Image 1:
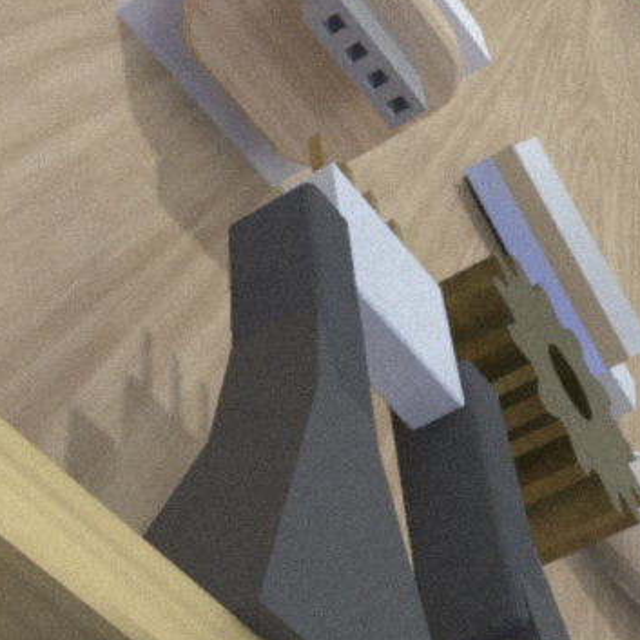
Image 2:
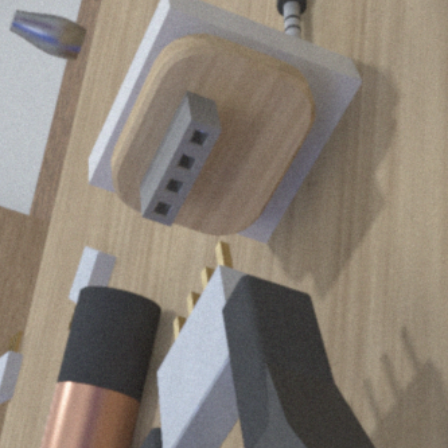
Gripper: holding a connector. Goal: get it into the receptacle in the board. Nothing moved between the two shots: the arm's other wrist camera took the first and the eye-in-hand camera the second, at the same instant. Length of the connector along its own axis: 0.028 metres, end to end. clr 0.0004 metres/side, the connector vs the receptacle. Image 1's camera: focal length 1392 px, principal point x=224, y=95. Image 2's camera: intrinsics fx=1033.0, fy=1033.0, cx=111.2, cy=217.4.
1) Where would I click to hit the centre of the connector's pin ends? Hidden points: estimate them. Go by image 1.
x=355, y=183
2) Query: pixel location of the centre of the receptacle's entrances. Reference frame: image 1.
x=366, y=66
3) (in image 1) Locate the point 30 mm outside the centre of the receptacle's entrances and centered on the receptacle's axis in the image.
x=393, y=212
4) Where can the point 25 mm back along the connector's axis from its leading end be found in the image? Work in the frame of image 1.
x=378, y=338
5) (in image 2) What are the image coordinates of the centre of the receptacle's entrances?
x=180, y=175
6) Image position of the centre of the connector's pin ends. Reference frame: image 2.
x=200, y=283
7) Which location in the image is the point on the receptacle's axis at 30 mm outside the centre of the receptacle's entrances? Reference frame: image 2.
x=194, y=281
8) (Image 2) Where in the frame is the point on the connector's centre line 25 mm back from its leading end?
x=216, y=399
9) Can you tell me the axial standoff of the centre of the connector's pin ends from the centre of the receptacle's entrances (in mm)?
25.7 mm
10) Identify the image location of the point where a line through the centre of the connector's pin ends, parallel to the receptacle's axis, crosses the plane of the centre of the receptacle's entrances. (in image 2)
x=187, y=193
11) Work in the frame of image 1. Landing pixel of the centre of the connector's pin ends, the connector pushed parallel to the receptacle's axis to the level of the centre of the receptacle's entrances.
x=337, y=61
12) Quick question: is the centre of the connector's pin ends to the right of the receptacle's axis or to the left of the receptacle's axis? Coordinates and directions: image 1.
left
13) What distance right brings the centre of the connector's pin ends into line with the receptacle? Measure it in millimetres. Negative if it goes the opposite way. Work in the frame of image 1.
3.6
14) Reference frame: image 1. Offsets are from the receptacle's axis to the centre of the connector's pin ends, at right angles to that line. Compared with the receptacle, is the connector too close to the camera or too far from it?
Too close
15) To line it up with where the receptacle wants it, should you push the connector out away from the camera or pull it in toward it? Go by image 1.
Push out
